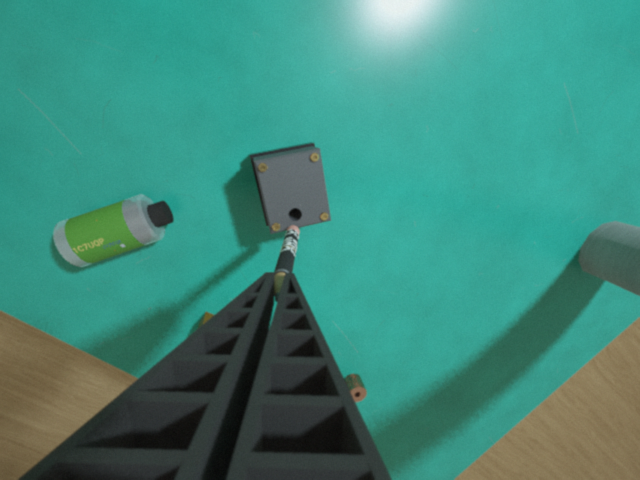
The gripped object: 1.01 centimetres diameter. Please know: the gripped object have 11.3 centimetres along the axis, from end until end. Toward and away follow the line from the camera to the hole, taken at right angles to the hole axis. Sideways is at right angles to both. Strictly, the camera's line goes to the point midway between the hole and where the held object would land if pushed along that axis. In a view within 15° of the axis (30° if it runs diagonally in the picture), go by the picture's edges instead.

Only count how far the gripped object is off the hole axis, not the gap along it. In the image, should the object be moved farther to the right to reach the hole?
Yes
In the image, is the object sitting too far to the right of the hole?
No
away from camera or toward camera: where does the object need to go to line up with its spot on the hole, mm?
toward camera, 10.8 mm
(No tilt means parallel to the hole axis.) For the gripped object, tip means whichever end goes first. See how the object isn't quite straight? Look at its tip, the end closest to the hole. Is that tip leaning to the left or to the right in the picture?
Right
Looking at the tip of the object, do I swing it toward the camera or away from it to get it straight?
Toward
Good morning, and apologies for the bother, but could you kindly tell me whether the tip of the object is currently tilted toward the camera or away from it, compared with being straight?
Away
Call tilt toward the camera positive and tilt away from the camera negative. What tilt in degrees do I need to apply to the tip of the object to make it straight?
+5°
